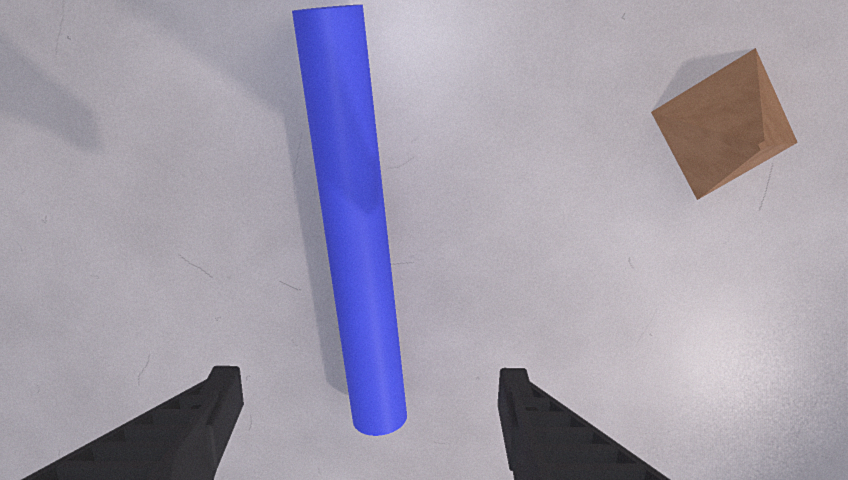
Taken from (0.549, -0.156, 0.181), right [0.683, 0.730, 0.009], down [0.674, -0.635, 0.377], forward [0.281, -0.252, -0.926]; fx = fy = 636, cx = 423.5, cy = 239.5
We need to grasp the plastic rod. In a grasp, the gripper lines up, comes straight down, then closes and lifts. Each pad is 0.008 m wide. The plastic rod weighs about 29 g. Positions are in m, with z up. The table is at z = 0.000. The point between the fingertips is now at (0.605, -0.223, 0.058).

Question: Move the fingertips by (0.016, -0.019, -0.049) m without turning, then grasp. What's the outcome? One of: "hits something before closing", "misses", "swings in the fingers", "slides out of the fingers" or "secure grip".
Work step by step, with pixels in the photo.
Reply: Open fingertips: (280, 359) and (466, 360)
Their height above the table: 0.009 m
Way in: clear.
The fingers overlap it by 0.009 m from their tips.
Width at the pads: 0.018 m
Once gripped, the pads press on it about 5° from head-on.
Weight: about 29 g
Center of mass: (357, 239), 0.041 m horizontally from the middle of where it's gripped
The pads can hold that.
Answer: secure grip
